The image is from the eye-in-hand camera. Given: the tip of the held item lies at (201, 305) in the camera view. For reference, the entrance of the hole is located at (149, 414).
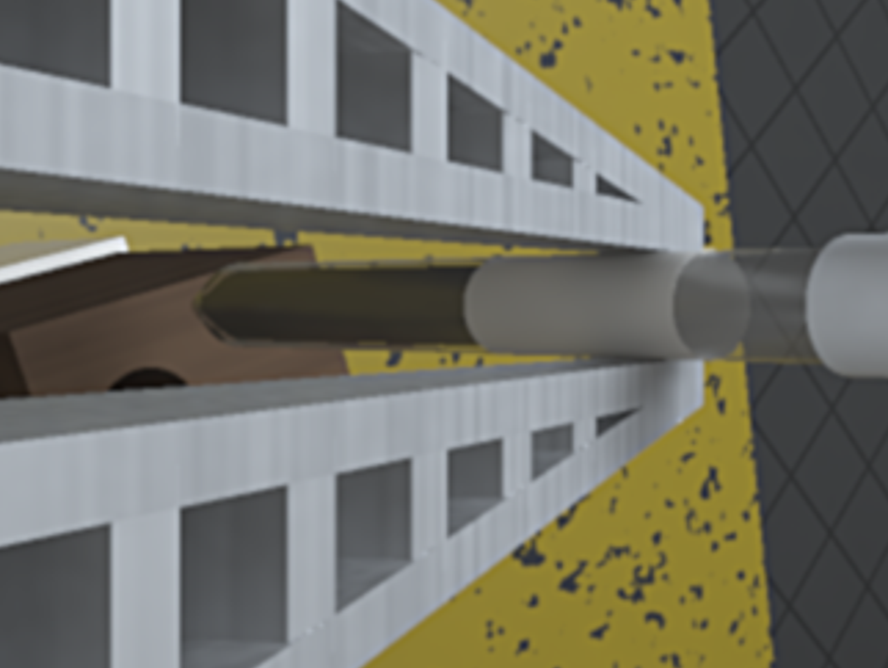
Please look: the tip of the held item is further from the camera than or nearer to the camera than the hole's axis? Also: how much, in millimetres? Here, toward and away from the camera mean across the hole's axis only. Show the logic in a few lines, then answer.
Tip at (201, 305), hole at (149, 414)
Gap along the axis ≈ 12.1 mm
Pushed straight in, it lands at (142, 305)
Its miss has a component of 15.0 px nearer to the camera
Scale that way ≈ 9.17 px/mm
Offset = 15.0 / 9.17 = 1.6 mm
Final answer: 1.6 mm nearer

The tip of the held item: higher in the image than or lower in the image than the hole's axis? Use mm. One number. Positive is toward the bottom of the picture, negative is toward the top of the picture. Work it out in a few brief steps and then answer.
Tip at (201, 305), hole at (149, 414)
Gap along the axis ≈ 12.1 mm
Pushed straight in, it lands at (142, 305)
Its miss has a component of 108.5 px toward the top of the picture
Scale that way ≈ 8.84 px/mm
Offset = 108.5 / 8.84 = 12.3 mm
Final answer: -12.3
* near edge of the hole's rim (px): (99, 413)
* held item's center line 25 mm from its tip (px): (339, 305)
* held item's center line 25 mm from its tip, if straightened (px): (340, 305)
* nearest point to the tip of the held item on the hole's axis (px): (208, 418)
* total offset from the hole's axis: 12.4 mm
